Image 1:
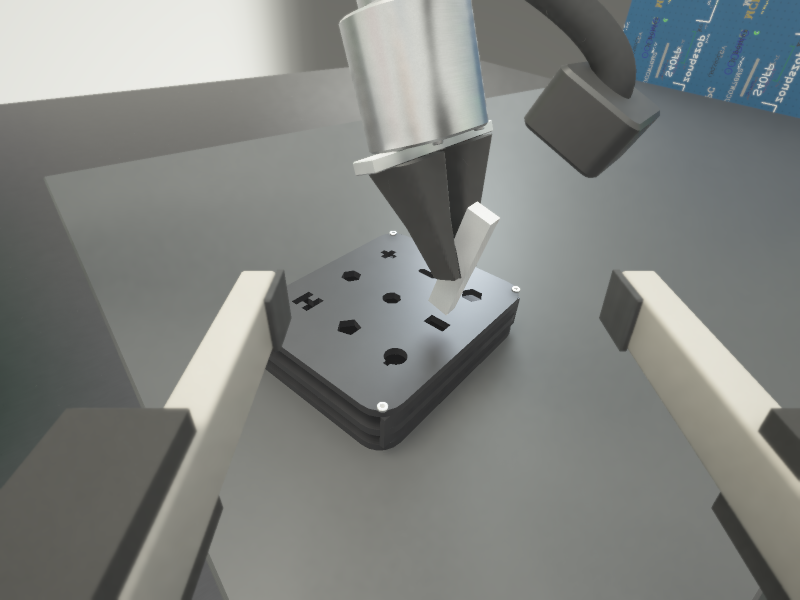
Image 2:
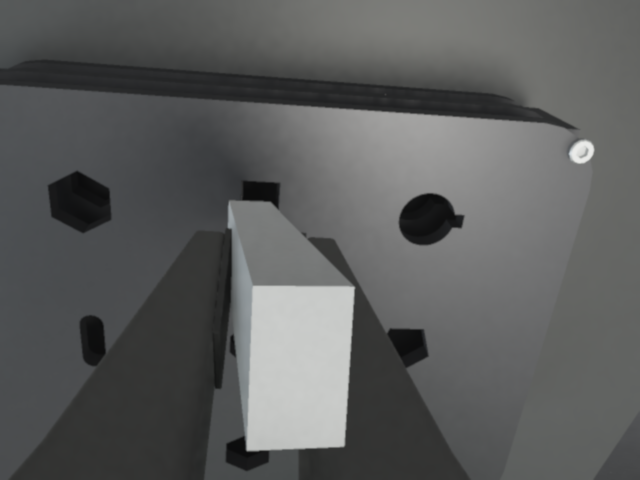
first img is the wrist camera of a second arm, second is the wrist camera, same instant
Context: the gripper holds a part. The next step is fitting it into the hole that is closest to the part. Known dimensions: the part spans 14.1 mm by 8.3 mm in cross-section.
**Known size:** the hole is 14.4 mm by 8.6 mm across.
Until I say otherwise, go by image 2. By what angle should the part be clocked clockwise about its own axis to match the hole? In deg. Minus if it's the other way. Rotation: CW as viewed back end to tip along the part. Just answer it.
0
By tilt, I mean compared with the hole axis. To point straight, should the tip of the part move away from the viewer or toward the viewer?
toward
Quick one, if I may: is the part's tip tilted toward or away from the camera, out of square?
Away
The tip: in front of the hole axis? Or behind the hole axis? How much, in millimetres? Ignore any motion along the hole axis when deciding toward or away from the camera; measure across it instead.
0.0 mm
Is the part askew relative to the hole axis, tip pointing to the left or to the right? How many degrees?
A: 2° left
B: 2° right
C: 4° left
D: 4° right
C
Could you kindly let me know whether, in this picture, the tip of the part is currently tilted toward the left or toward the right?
The tip is tilted toward the left.
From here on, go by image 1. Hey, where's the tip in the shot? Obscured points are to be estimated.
[441, 304]
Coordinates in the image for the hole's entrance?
[437, 323]
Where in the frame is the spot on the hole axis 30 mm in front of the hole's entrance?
[442, 282]
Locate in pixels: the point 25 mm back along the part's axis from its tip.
[453, 277]
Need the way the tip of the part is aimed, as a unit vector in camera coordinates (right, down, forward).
[-0.21, 0.61, 0.76]
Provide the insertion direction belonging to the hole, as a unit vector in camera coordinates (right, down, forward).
[-0.05, 0.79, 0.61]
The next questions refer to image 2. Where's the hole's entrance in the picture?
[259, 211]
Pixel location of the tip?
[248, 235]
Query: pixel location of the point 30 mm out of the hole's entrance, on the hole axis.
[258, 276]
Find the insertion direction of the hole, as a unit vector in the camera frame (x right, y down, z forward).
[-0.08, -0.43, 0.90]
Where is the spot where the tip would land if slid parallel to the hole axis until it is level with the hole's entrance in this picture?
[249, 211]
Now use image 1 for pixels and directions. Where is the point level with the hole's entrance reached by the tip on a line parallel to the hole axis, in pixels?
[439, 321]
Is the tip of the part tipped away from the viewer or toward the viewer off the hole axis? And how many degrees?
12° away
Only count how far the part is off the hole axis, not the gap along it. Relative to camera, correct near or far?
Near
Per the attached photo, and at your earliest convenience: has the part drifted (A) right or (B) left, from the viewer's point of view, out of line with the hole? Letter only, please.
A
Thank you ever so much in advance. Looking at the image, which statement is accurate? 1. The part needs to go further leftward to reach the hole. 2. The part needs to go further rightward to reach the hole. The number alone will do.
1
